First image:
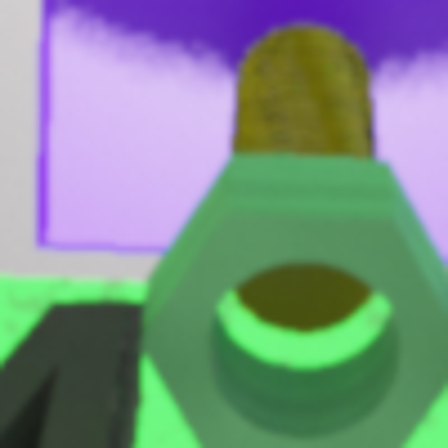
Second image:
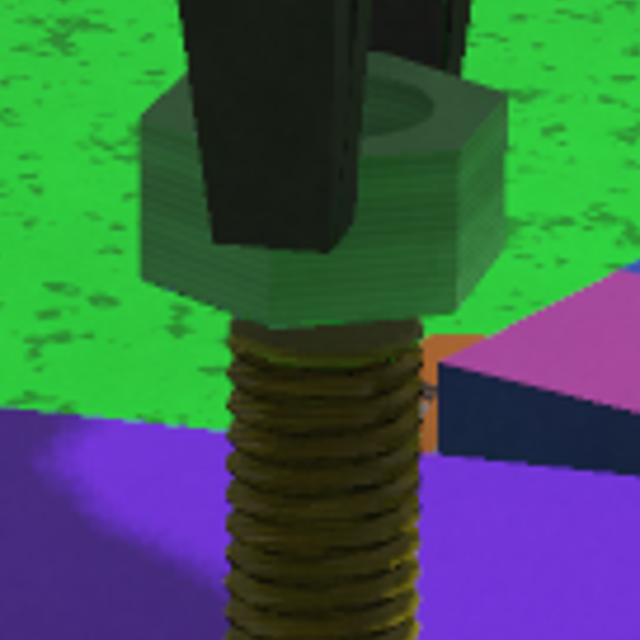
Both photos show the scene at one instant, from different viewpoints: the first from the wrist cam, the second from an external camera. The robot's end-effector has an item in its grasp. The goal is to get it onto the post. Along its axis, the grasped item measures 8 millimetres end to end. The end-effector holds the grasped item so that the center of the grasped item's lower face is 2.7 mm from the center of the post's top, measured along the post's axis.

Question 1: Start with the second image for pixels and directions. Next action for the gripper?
It's lined up and straight, so guide it straight on.
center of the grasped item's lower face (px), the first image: [304, 281]
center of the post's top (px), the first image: [303, 263]
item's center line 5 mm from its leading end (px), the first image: [304, 321]
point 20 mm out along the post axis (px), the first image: [303, 433]
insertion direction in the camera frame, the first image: [0.00, -0.21, 0.98]
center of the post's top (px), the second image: [325, 320]
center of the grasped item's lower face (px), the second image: [323, 268]
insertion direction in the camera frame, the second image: [-0.04, 0.95, 0.31]
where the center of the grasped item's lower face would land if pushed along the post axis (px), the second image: [322, 320]
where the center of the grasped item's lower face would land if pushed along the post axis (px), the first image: [304, 261]
